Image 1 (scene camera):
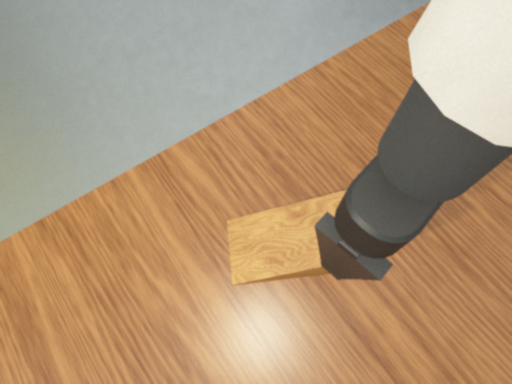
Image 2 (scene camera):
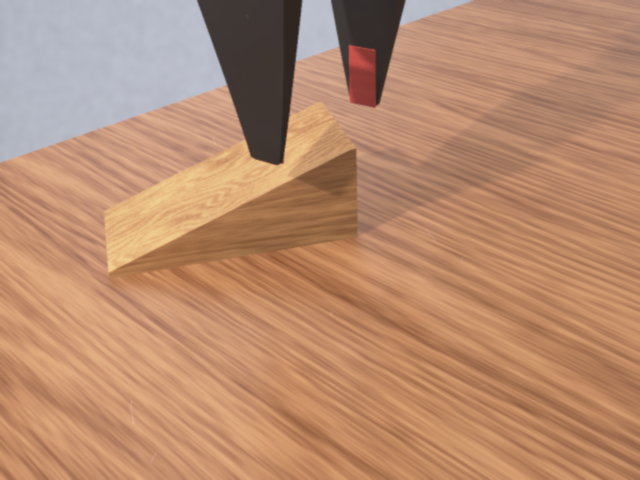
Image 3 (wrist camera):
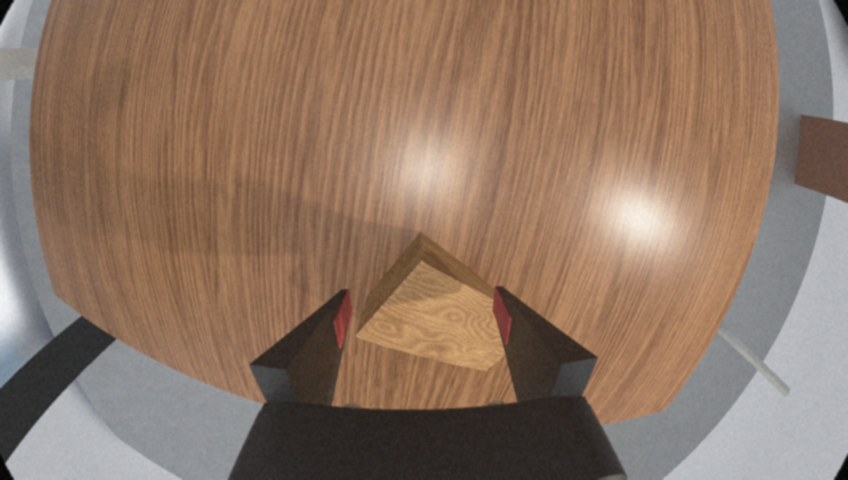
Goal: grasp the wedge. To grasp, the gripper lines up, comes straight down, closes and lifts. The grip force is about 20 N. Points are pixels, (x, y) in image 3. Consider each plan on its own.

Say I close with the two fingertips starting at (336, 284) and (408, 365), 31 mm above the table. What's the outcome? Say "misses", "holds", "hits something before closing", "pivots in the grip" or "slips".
slips

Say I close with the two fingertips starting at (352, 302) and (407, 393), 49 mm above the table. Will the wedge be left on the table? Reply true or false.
true
